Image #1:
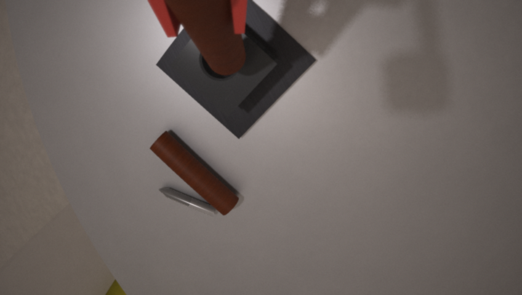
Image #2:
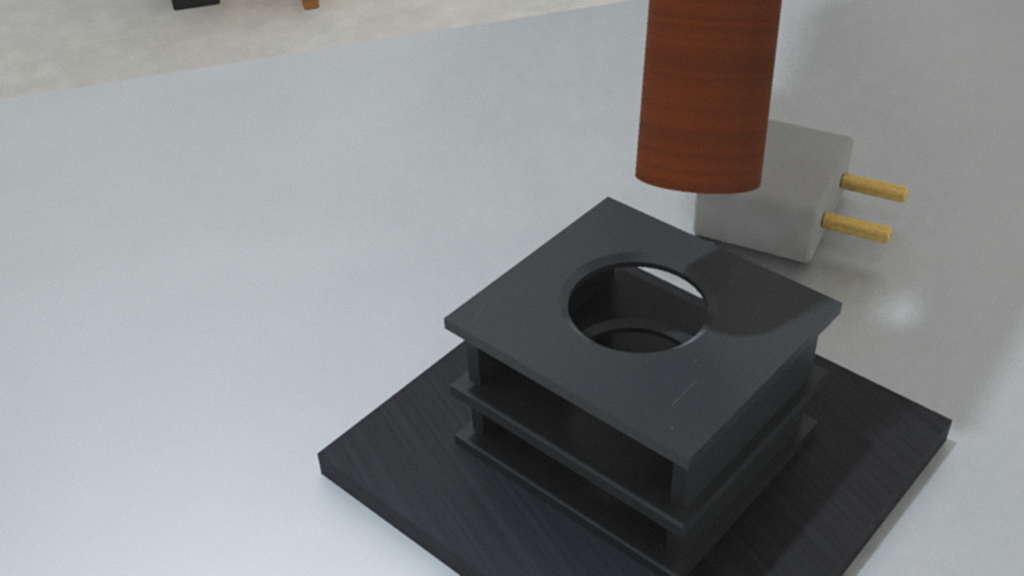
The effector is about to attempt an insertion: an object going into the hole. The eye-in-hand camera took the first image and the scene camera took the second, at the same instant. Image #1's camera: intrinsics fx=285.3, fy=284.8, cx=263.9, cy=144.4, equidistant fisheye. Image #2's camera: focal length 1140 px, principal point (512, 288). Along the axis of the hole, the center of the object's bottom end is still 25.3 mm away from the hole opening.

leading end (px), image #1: (226, 56)
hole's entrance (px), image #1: (220, 59)
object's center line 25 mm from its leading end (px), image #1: (220, 41)
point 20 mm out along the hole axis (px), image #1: (212, 61)
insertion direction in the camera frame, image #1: [0.09, -0.35, 0.93]
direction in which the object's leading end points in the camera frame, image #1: [0.00, 0.01, 1.00]
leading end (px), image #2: (697, 179)
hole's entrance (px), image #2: (637, 300)
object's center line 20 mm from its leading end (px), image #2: (708, 66)
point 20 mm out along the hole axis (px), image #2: (642, 215)
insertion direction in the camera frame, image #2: [0.03, 0.77, 0.64]
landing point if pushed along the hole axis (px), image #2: (687, 287)
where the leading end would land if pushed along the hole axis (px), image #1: (234, 54)
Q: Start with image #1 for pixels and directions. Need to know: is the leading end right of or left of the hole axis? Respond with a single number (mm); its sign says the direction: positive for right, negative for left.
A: 10
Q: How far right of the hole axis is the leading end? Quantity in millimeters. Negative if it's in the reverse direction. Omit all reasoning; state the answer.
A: 10
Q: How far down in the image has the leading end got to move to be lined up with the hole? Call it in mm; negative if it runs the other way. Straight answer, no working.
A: 3
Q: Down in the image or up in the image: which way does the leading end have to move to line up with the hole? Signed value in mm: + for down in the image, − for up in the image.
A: 3
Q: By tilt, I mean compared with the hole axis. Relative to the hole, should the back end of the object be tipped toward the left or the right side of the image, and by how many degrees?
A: Toward the left side, 5 degrees
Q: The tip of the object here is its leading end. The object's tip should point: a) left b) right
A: b
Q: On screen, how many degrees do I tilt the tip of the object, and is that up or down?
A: 21°, up
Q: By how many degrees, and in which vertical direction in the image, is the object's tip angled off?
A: 21° down
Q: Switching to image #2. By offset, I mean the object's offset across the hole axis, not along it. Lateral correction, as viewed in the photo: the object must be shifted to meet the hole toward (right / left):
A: Left
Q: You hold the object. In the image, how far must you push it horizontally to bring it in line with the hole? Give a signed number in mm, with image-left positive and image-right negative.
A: +9 mm
